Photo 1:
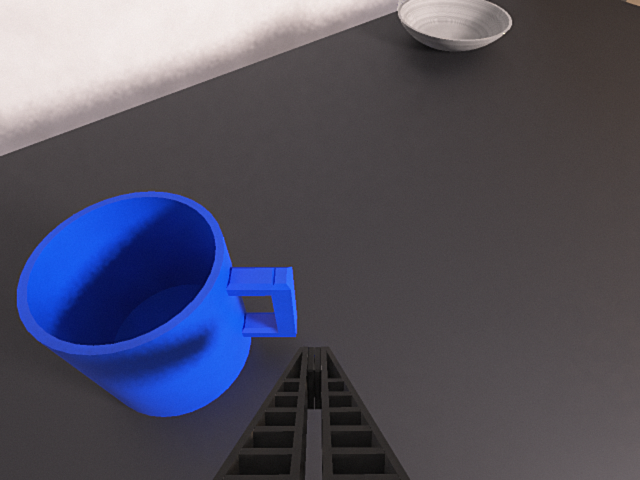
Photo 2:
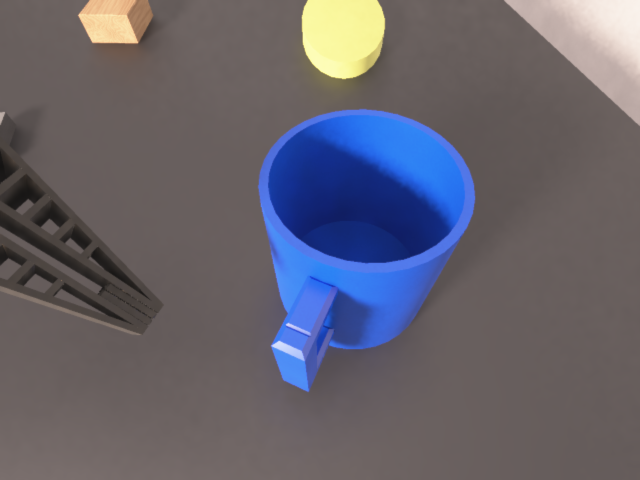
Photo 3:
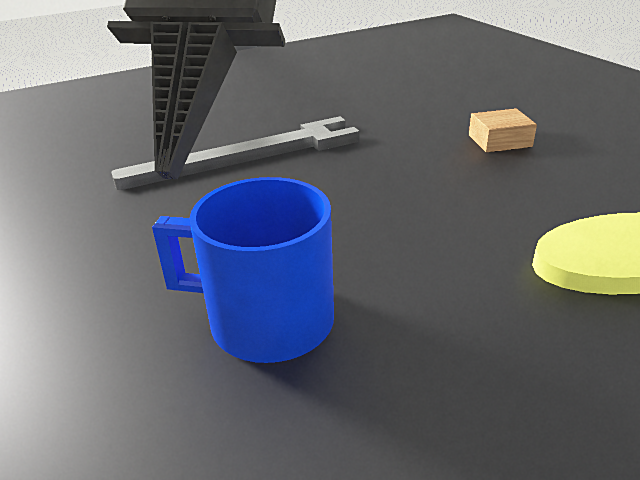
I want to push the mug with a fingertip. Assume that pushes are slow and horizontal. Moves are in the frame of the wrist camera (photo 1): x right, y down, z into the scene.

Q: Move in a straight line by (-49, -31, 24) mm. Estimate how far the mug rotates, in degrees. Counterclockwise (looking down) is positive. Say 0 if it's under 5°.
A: 8

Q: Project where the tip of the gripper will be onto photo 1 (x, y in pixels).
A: (198, 272)

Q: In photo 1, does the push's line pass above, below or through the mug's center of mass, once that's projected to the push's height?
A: Above it
